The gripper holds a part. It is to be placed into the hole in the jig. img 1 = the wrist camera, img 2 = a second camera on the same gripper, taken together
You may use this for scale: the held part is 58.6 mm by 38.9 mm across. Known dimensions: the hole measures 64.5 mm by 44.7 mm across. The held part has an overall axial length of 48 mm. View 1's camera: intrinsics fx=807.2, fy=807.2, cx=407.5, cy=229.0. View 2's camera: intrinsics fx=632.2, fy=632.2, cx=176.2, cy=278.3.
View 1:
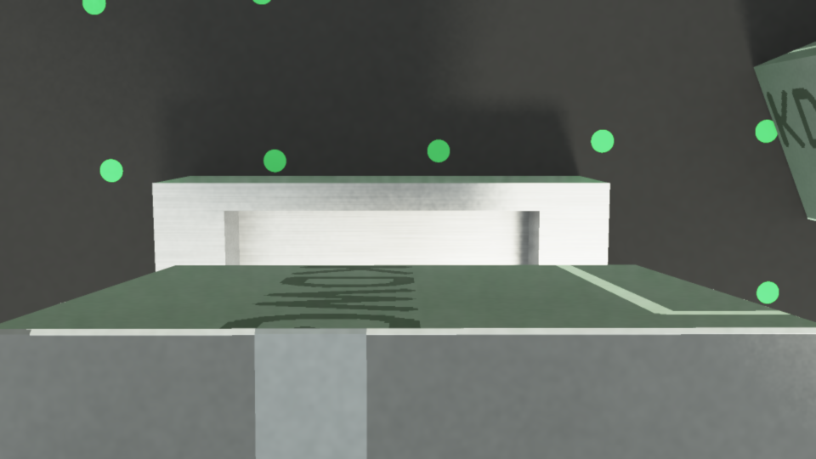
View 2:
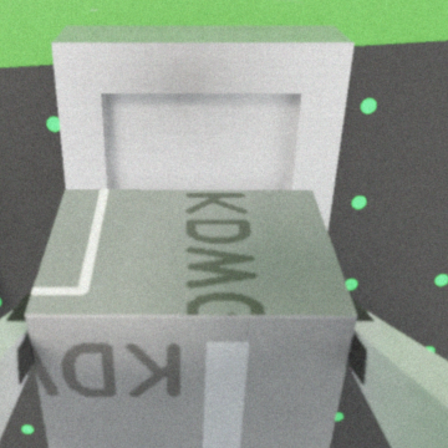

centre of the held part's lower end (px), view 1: (405, 414)
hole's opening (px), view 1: (382, 318)
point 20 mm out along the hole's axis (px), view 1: (379, 342)
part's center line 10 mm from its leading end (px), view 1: (406, 438)
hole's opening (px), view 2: (200, 159)
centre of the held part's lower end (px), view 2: (187, 257)
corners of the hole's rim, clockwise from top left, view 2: (100, 93), (302, 93), (289, 219), (108, 218)
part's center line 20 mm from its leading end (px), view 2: (188, 305)
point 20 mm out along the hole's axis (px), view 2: (201, 182)
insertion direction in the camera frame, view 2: [0.00, -0.53, 0.85]
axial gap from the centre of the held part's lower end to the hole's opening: 63.4 mm
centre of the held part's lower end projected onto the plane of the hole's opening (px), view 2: (185, 164)
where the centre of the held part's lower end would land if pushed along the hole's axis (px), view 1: (405, 308)

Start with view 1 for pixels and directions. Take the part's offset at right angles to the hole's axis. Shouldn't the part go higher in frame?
No

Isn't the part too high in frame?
Yes

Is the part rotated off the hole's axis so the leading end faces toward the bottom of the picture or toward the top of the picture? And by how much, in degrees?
4 deg down
